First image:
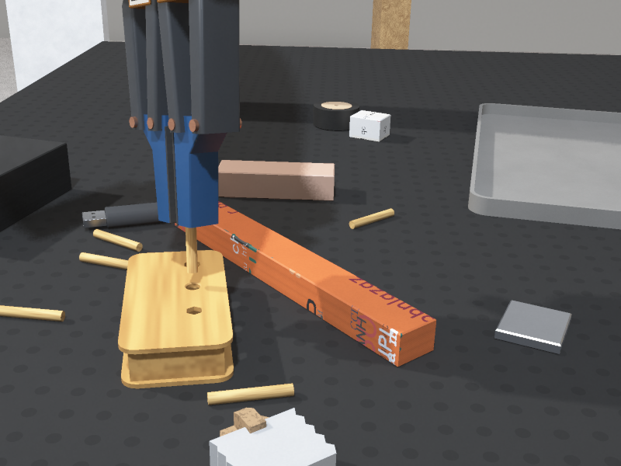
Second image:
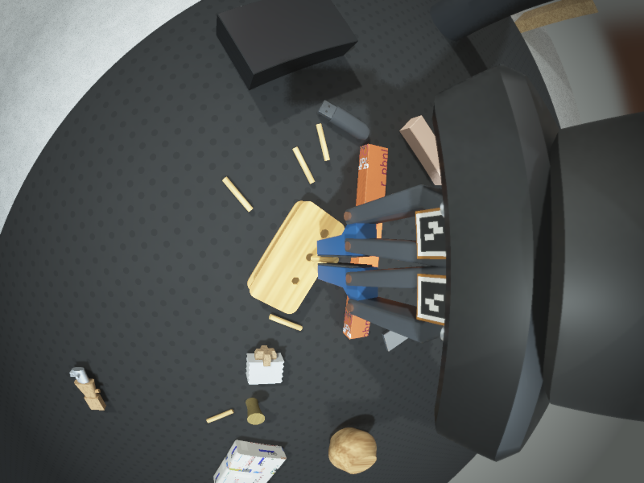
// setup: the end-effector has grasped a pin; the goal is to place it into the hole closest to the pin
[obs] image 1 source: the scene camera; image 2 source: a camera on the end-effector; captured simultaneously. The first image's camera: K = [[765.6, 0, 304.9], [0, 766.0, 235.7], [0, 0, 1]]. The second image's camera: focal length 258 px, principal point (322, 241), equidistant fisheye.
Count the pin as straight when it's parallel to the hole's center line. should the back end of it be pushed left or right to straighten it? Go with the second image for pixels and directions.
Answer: left
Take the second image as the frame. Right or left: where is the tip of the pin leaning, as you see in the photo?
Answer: left
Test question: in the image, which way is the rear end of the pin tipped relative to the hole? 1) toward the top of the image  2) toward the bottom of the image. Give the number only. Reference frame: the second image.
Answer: 1
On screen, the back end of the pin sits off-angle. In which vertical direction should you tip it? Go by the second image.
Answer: Down
